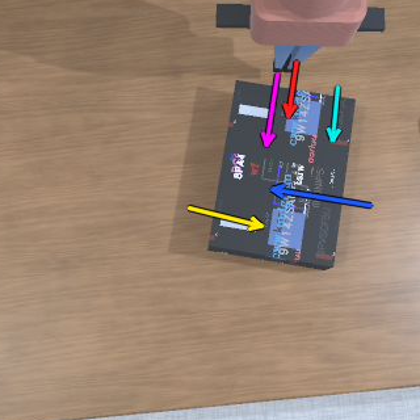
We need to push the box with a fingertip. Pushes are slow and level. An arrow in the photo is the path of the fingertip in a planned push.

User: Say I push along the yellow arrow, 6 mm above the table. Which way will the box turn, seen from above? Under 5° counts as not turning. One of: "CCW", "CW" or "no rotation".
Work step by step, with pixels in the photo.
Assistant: The push goes from (189, 208) to (261, 226).
In the photo, it goes mostly right.
The center of mass is at (280, 175). Projected to the push's height, it's at (278, 179).
The push's line passes below the center of mass.
Pushing right, below the center of mass, turns it counterclockwise.
Answer: CCW
